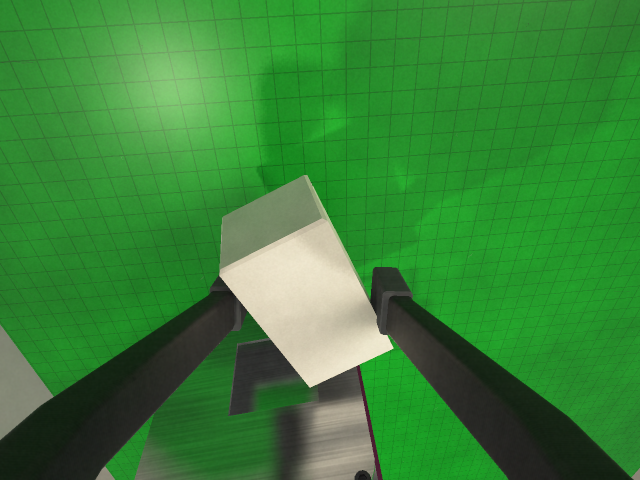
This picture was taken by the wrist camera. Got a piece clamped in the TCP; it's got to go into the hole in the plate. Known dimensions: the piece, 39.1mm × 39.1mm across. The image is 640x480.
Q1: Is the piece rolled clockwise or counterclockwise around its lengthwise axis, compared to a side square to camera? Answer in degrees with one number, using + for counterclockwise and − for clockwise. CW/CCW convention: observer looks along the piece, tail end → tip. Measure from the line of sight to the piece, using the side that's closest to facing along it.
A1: -11
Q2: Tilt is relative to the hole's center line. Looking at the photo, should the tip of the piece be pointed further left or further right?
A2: It should be pointed further left.
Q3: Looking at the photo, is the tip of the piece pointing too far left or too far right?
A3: It's pointing too far right.
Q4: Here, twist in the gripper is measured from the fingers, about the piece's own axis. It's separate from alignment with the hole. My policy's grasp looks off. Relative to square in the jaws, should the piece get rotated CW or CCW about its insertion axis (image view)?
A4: CW
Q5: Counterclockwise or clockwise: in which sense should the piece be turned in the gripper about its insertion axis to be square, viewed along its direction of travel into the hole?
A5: Clockwise
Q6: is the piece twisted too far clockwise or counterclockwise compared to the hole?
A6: counterclockwise
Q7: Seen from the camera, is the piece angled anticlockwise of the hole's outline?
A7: Yes
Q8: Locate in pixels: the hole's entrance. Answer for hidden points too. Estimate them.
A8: (274, 369)
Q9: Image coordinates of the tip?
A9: (341, 336)
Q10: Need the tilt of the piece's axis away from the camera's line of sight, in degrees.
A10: 43°
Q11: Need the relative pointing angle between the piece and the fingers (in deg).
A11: 72°
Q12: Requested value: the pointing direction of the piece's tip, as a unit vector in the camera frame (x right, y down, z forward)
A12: [0.40, 0.73, 0.55]
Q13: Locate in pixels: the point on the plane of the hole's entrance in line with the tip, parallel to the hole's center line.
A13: (344, 351)
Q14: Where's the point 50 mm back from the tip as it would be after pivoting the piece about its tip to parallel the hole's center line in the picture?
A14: (324, 250)
